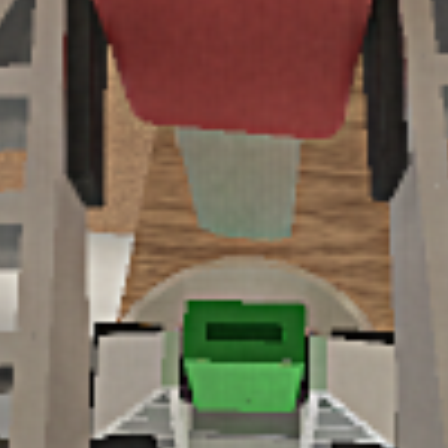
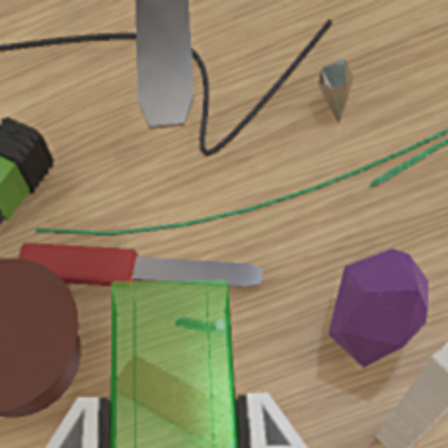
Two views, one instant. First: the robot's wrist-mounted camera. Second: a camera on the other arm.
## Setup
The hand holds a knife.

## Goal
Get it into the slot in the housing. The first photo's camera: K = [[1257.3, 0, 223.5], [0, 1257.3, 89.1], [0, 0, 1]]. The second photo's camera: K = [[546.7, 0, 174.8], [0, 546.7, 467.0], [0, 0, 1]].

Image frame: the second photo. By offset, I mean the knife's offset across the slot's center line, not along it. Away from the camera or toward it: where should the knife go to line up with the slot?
Toward it
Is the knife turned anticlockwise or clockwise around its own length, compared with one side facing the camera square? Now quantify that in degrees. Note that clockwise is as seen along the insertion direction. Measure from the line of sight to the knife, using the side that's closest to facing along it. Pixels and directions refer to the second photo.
clockwise, 4°
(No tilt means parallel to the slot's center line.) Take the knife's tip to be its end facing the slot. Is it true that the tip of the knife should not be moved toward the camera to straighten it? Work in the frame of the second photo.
No
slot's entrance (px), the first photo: (244, 331)
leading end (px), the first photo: (246, 234)
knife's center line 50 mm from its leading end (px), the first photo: (241, 154)
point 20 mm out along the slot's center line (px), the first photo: (244, 308)
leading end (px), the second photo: (166, 126)
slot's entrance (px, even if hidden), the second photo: (170, 298)
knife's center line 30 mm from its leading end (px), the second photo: (163, 29)
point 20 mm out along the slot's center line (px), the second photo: (168, 221)
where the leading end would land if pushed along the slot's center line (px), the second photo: (171, 309)
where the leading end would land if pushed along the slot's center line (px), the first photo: (246, 309)
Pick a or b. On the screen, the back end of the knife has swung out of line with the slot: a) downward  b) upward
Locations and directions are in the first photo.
a
